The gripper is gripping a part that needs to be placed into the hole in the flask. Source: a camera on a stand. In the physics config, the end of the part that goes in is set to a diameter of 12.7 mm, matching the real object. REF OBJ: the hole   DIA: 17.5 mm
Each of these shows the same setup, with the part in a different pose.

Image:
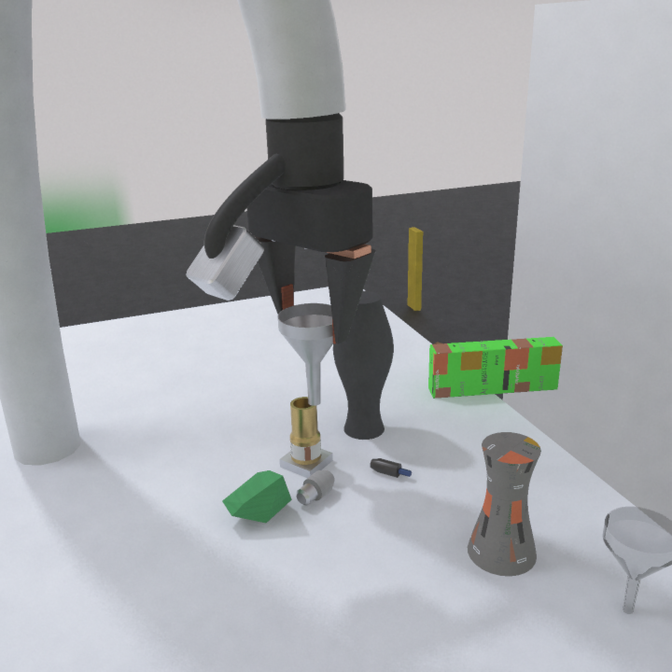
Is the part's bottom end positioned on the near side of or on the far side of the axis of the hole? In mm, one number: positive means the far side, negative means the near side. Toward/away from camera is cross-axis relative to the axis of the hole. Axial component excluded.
-8.5
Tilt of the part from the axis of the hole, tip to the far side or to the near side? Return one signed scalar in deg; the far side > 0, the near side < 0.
0
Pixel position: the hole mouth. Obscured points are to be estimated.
[303, 403]
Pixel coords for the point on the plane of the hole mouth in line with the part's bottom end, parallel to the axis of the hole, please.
[314, 407]

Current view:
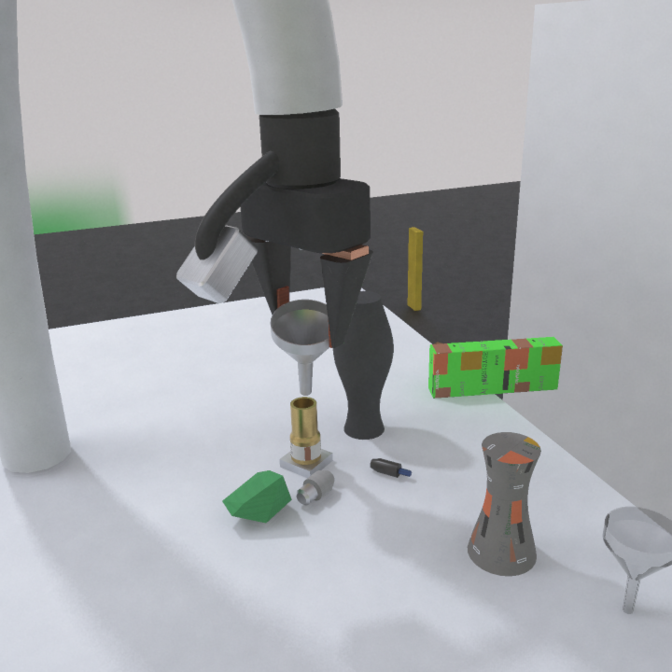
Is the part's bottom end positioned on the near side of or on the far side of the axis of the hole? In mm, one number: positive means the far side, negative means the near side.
-2.3
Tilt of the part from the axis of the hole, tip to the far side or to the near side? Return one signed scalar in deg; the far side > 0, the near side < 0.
20
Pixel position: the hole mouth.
[303, 403]
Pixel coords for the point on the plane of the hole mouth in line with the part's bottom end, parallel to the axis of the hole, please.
[306, 404]

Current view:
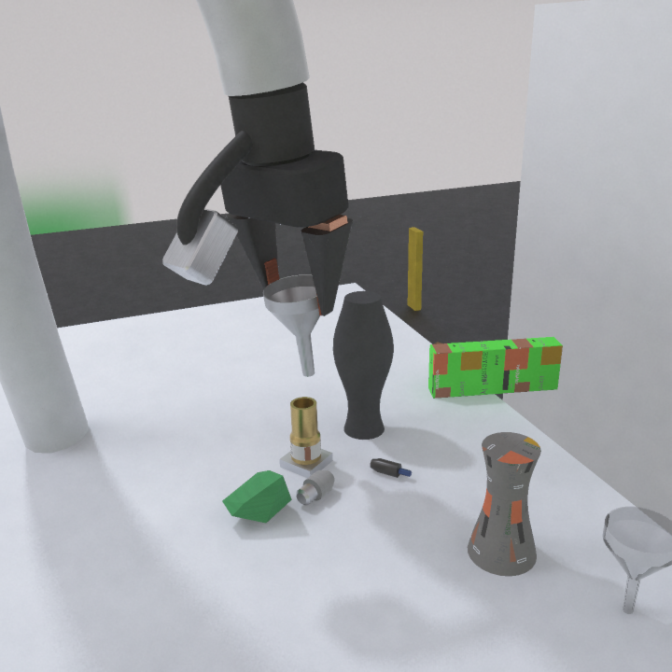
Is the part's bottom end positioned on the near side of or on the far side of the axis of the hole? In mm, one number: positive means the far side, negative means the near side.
5.1
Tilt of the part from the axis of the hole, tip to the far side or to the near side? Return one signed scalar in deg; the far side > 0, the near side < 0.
4
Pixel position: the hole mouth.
[303, 403]
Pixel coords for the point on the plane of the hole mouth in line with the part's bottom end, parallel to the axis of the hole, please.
[310, 399]

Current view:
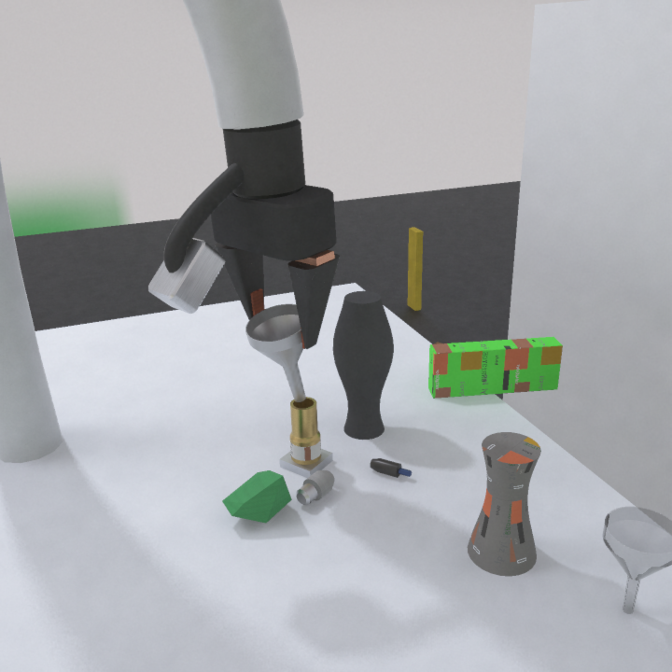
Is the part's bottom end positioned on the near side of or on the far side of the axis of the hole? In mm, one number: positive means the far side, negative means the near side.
3.1
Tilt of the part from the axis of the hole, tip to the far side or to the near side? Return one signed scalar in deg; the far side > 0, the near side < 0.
10
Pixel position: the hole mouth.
[303, 403]
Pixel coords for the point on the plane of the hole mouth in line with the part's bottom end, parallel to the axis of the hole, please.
[300, 401]

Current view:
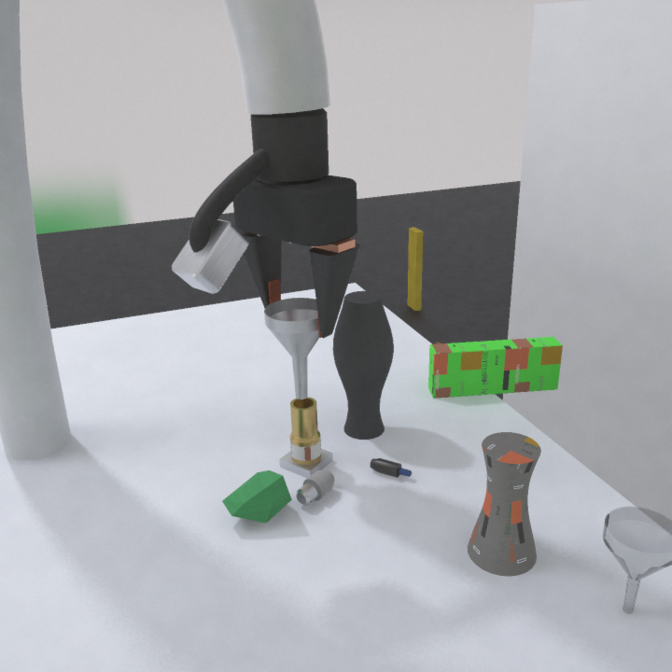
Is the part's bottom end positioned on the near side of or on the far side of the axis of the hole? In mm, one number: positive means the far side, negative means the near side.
-1.5
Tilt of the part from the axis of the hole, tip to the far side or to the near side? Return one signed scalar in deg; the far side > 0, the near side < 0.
0
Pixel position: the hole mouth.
[303, 403]
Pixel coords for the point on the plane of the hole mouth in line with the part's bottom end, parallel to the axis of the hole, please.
[302, 404]

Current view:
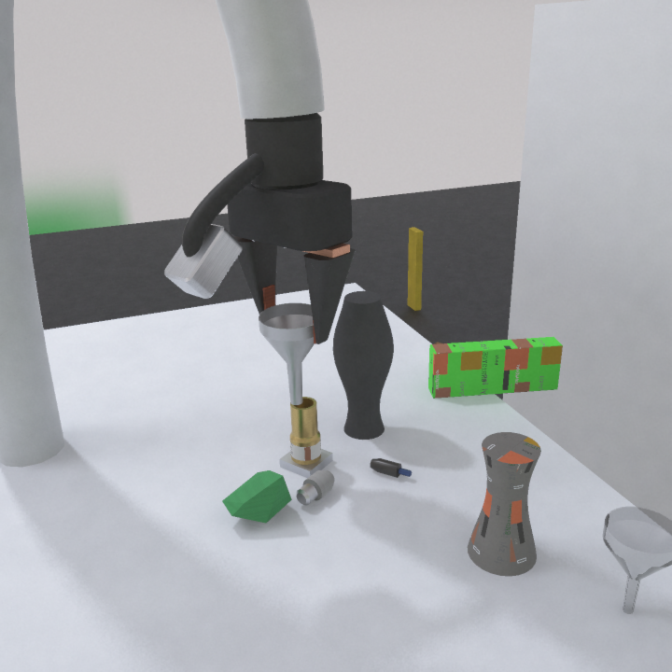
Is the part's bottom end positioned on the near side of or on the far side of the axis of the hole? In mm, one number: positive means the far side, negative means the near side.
-5.8
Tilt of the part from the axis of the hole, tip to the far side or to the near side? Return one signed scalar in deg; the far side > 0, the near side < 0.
1
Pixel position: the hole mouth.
[303, 403]
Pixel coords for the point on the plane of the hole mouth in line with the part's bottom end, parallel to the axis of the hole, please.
[296, 406]

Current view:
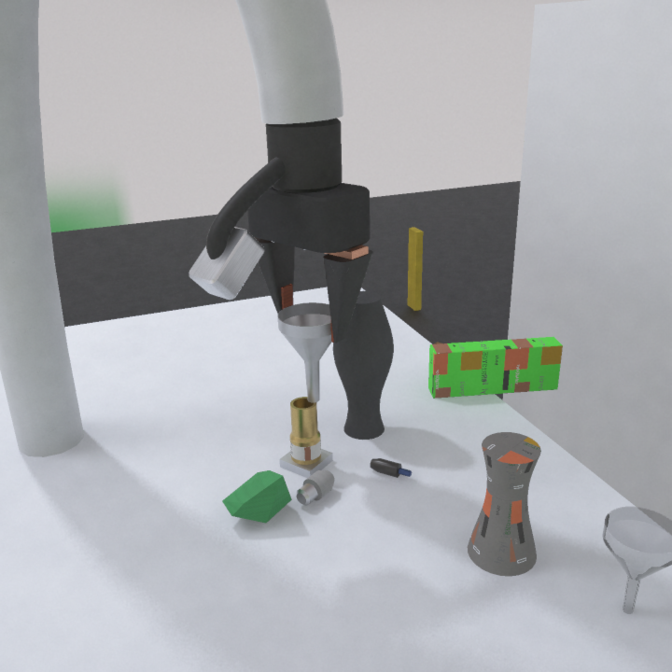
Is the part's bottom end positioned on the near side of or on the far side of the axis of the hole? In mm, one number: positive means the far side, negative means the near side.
4.6
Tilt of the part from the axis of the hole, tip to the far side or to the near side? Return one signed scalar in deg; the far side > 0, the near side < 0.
0
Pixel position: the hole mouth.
[303, 403]
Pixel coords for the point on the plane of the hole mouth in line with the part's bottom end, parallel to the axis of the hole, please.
[313, 399]
